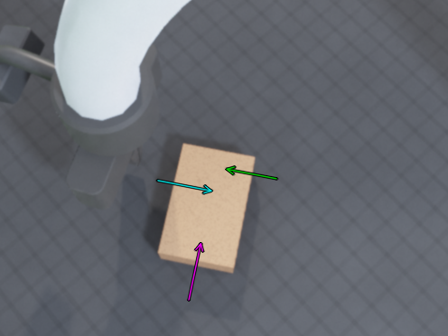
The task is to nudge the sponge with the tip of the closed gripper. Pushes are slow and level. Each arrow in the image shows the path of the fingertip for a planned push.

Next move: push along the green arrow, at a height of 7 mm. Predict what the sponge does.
It slides, and turns counterclockwise by about 25° (seen from above).
